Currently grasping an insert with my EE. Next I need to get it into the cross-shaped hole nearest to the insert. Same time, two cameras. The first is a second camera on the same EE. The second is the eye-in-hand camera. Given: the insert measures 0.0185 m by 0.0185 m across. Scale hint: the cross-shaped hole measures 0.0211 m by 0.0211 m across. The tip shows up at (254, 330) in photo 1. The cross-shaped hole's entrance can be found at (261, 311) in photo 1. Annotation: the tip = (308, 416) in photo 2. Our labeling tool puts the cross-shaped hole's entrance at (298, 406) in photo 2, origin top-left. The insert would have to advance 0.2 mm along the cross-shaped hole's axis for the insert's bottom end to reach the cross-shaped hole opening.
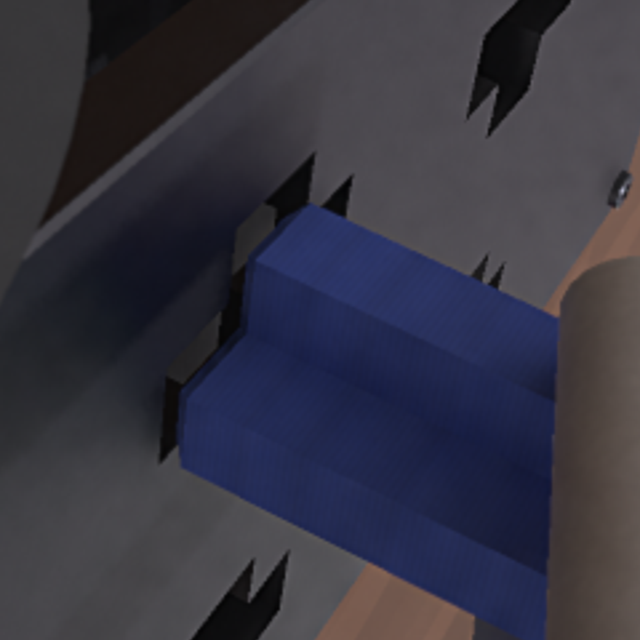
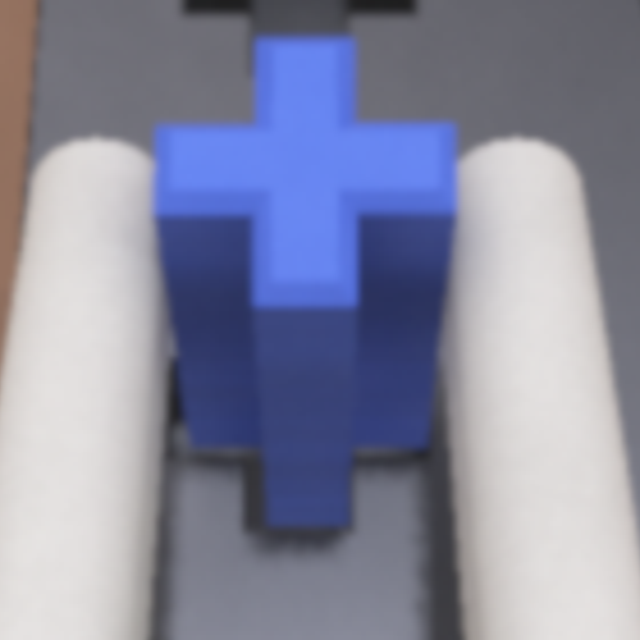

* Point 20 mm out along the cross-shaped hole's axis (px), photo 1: (541, 446)
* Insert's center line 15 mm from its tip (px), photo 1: (463, 431)
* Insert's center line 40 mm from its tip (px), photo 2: (305, 185)
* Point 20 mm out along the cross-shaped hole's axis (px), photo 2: (297, 303)
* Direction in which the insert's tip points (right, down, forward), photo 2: [0.01, 0.47, 0.88]
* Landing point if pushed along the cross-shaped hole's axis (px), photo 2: (308, 417)
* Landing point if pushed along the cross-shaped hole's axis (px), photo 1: (251, 328)

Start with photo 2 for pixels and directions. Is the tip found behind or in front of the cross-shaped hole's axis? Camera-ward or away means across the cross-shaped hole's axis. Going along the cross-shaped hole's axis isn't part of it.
In front

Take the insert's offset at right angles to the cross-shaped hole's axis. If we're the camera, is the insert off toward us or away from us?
toward us

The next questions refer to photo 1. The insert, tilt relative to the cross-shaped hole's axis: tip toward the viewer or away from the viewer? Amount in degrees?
0°
